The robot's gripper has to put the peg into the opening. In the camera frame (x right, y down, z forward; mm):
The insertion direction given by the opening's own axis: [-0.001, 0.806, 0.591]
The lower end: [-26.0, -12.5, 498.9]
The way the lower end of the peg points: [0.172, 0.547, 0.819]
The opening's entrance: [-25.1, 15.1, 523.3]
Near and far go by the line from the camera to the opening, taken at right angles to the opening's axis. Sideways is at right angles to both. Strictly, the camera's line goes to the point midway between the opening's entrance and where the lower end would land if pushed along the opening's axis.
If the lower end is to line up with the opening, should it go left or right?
right
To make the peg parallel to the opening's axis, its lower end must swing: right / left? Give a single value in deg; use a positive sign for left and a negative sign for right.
11
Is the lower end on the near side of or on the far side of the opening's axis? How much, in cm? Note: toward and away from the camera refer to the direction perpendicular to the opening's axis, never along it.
0.33 cm to the near side
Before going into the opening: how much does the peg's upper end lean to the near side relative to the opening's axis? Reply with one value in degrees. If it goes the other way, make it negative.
19
